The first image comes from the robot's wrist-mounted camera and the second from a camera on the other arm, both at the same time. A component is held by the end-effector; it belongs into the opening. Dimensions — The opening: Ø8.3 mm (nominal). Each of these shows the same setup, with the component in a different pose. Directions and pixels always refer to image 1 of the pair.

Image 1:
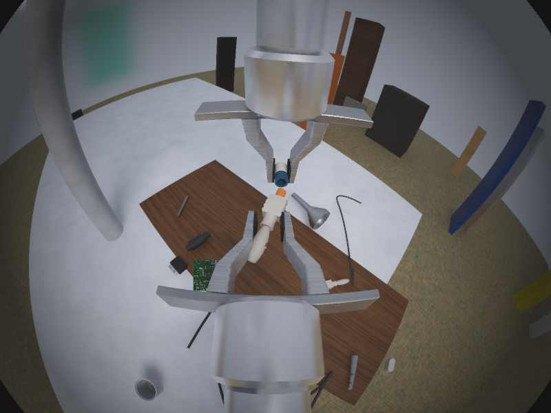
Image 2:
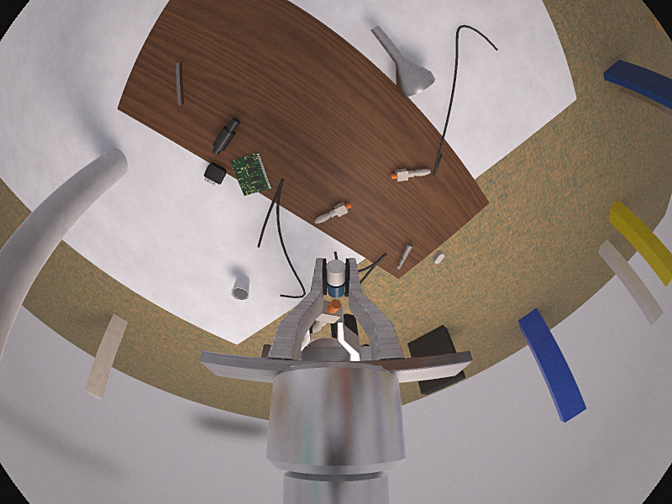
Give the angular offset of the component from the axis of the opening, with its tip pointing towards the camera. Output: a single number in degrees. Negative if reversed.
+12

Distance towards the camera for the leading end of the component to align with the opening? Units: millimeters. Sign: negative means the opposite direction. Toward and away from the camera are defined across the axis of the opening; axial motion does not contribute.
-1.6
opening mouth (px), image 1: (281, 182)
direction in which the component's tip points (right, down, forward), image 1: [0.35, -0.82, 0.45]

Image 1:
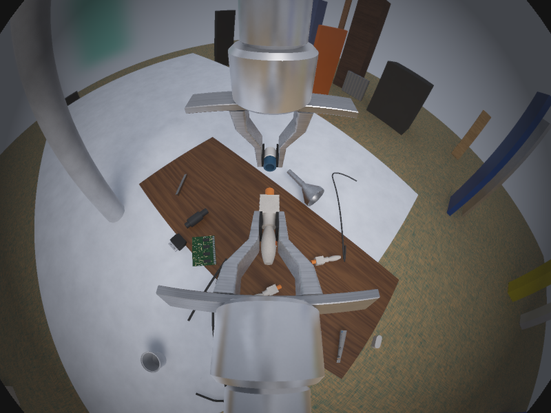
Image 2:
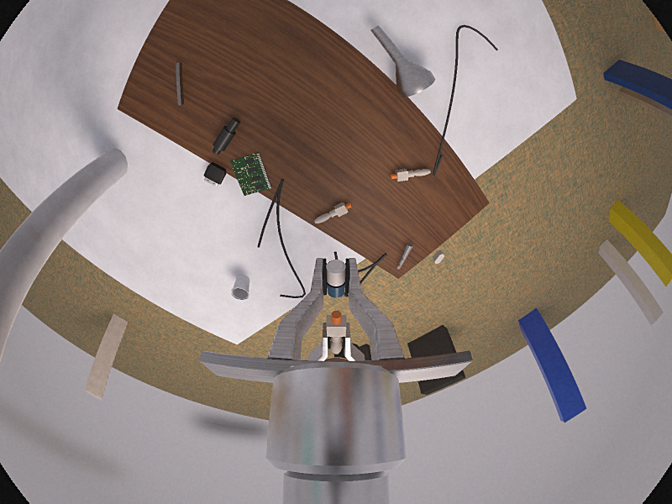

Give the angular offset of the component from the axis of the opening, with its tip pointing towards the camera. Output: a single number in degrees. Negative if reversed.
0

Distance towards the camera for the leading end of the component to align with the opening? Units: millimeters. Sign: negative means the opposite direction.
0.0
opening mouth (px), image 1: (269, 167)
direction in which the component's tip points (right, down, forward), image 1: [0.00, -0.83, 0.55]

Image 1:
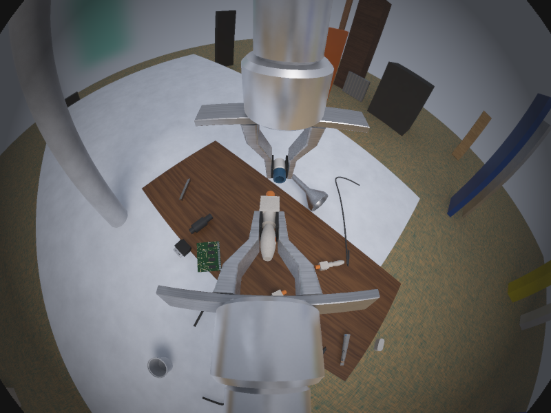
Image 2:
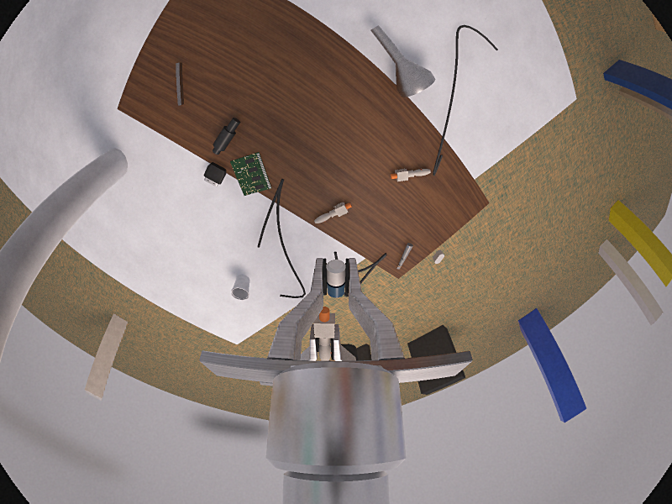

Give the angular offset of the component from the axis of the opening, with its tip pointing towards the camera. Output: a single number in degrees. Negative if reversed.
-11

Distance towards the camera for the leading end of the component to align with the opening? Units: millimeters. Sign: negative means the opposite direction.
-2.3
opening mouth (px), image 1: (279, 179)
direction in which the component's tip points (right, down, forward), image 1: [0.01, -0.72, 0.70]

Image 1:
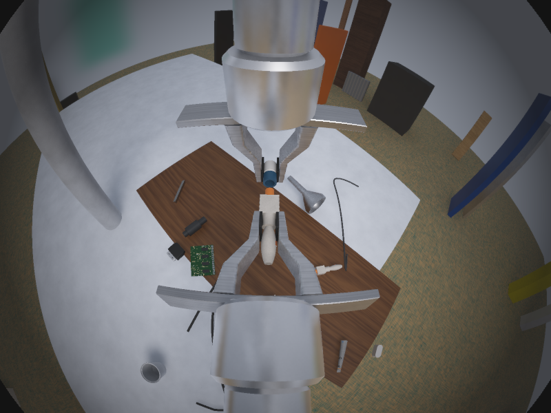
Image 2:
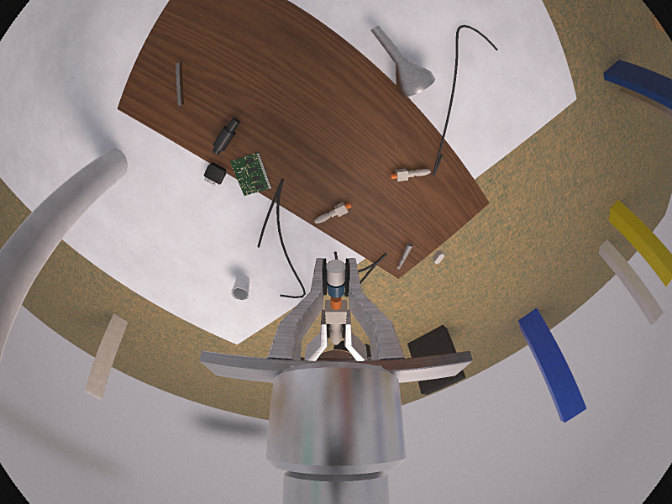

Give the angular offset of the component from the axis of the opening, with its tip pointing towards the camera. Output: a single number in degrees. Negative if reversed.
0

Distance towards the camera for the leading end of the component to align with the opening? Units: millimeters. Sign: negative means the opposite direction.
0.0
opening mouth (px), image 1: (269, 183)
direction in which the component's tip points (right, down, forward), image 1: [0.00, -0.83, 0.55]

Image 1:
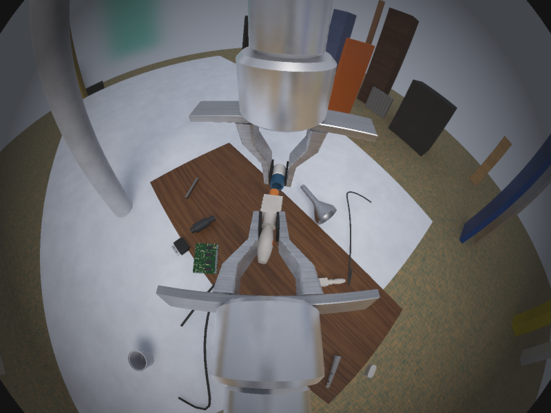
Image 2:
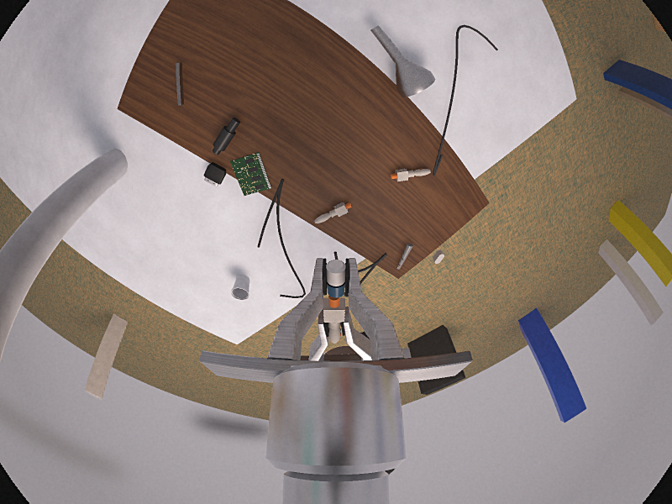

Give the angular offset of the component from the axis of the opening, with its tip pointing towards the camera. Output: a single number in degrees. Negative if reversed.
0

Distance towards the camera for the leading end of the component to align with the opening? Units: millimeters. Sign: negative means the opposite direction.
+0.4
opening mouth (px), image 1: (276, 186)
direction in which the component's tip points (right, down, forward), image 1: [0.13, -0.80, 0.58]
